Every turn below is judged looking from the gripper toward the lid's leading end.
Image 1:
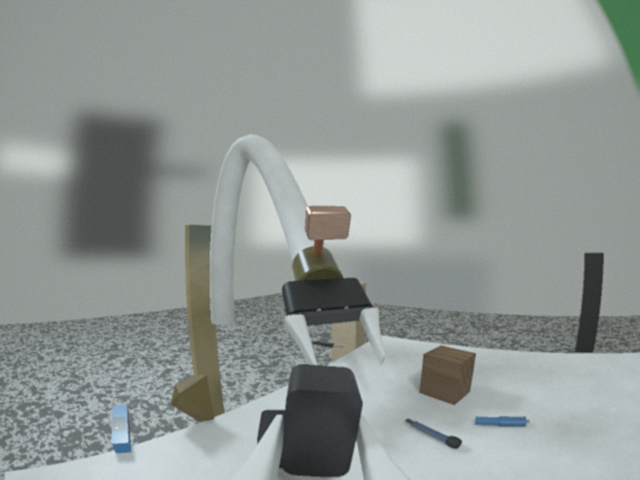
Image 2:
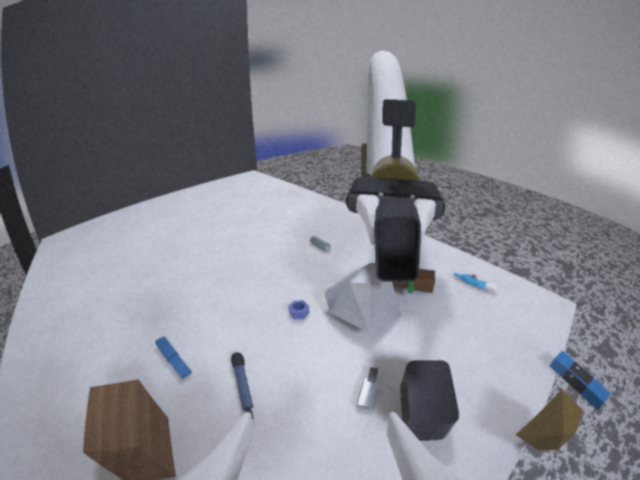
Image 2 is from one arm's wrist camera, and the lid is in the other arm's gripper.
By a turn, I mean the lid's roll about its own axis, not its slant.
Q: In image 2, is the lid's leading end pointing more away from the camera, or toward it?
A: toward
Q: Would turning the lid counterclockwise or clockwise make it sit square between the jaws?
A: counterclockwise
